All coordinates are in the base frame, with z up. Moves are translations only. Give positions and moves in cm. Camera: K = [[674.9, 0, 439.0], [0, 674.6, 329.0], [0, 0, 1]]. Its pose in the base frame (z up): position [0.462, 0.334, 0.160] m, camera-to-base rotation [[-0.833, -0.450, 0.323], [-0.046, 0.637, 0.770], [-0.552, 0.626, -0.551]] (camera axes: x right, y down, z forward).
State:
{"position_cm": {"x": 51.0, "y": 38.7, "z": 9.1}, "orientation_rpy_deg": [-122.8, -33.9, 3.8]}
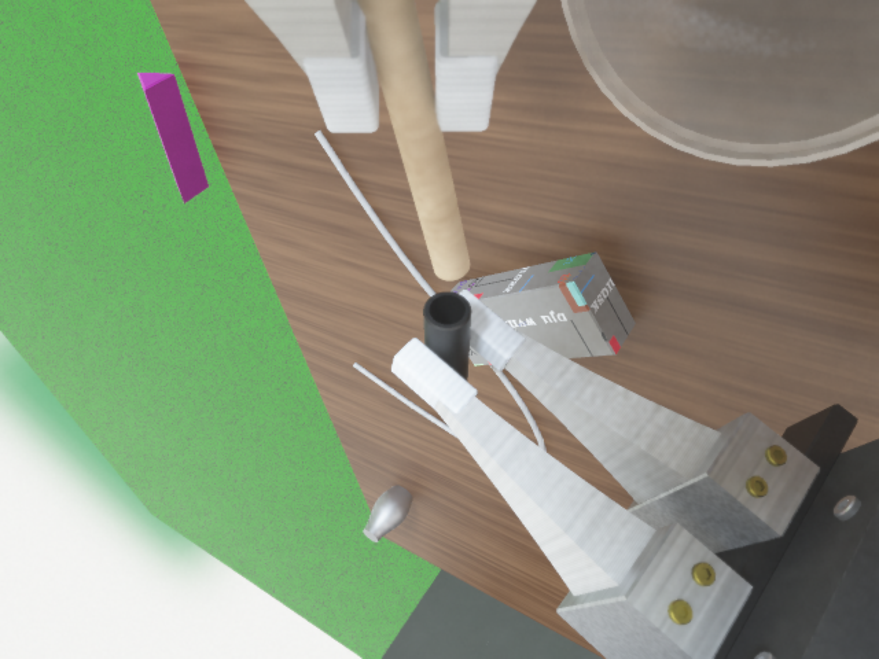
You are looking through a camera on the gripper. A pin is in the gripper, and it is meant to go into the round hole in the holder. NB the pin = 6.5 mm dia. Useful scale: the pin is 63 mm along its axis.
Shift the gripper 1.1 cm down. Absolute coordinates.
{"x": 51.0, "y": 38.7, "z": 8.0}
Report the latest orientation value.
[-122.8, -33.9, 3.8]
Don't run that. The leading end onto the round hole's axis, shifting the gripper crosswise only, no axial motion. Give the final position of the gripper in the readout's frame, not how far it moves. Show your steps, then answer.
Now at {"x": 51.0, "y": 38.7, "z": 9.1}
Move by {"x": 0.3, "y": 0.0, "z": -0.3}
x: 51.0 + 0.3 = 51.3
y: 38.7 + 0.0 = 38.7
z: 9.1 - 0.3 = 8.8
So: {"x": 51.3, "y": 38.7, "z": 8.8}
